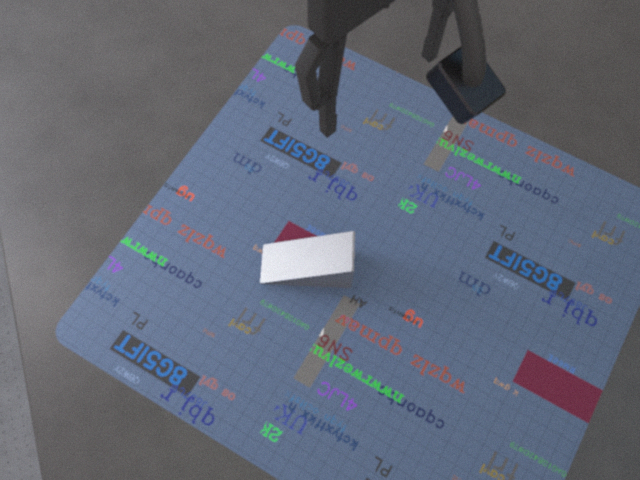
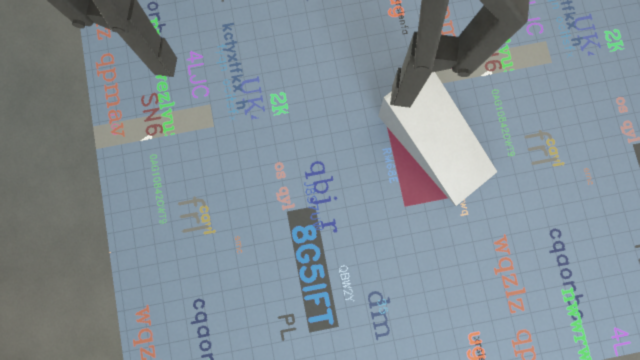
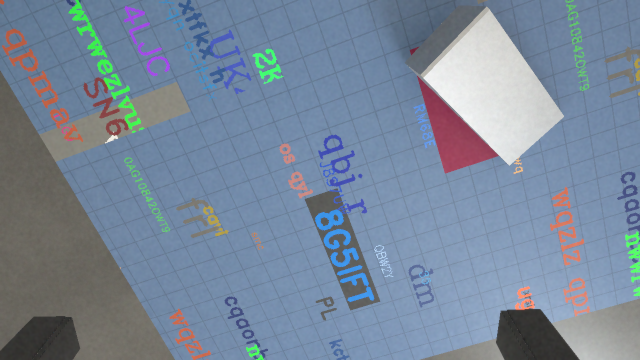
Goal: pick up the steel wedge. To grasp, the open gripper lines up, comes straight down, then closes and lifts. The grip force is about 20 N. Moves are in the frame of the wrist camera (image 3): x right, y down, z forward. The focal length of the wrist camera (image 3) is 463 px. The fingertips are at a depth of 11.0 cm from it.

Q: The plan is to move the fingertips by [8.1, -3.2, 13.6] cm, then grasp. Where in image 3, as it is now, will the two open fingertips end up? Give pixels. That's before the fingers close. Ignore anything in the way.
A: [362, 187] and [551, 183]

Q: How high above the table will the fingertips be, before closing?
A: 2.7 cm

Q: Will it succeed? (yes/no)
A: no

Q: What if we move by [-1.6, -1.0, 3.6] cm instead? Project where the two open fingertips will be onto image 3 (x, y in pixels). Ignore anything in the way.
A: [85, 263] and [403, 258]

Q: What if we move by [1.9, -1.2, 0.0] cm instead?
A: [156, 281] and [578, 274]

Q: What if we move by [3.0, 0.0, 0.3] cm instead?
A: [205, 328] and [616, 322]
